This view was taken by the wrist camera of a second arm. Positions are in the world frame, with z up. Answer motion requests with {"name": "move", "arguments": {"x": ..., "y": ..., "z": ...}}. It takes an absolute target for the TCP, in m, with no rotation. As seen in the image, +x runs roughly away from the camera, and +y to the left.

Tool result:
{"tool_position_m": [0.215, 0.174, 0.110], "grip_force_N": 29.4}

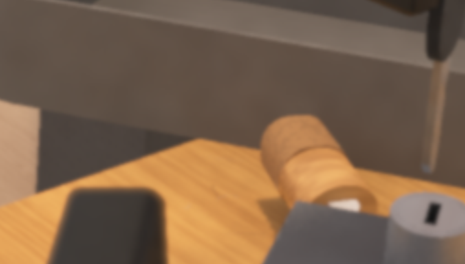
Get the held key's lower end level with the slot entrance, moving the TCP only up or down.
{"name": "move", "arguments": {"x": 0.215, "y": 0.174, "z": 0.099}}
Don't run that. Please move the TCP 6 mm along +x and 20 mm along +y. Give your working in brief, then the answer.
Now at [0.215, 0.174, 0.110]
Move by [0.006, 0.020, 0.000]
x: 0.215 + 0.006 = 0.221
y: 0.174 + 0.020 = 0.194
z: 0.110 + 0.000 = 0.110
Final answer: {"name": "move", "arguments": {"x": 0.221, "y": 0.194, "z": 0.110}}
